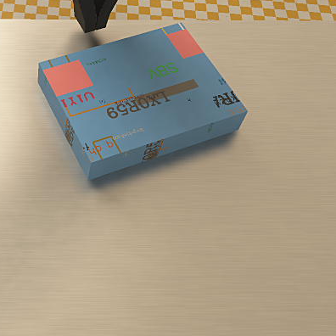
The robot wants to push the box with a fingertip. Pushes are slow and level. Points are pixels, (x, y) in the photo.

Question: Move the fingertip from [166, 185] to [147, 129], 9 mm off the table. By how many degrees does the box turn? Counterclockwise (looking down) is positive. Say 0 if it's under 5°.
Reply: 0

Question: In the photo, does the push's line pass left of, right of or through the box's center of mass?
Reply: Through it

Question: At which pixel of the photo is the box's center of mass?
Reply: [137, 95]
